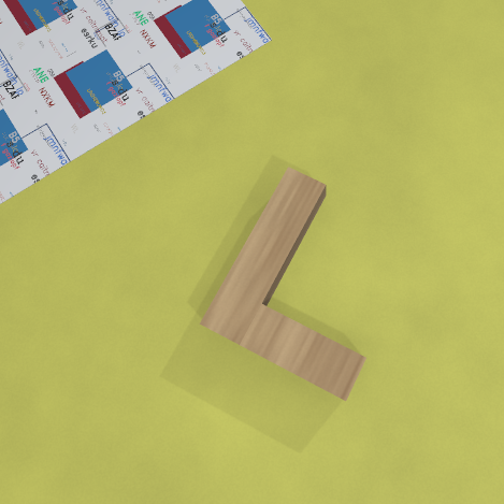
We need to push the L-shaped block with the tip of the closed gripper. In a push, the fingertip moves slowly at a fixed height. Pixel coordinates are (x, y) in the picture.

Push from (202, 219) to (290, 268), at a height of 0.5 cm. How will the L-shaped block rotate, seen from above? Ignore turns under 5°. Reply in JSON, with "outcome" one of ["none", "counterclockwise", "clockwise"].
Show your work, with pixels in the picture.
In the picture, it goes mostly right.
The center of mass is at (280, 291).
The push's line passes above the center of mass.
Pushing right, above the center of mass, turns it clockwise.
Answer: {"outcome": "clockwise"}
